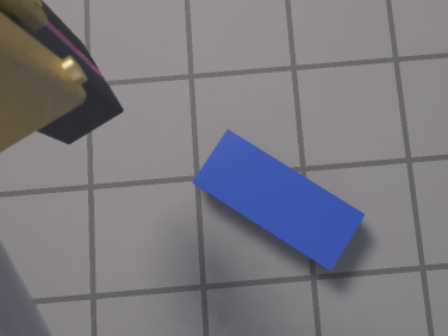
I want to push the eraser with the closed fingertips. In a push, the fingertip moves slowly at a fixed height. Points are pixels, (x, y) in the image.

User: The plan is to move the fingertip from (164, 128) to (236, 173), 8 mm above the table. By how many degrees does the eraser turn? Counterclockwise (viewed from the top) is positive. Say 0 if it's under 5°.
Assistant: 0
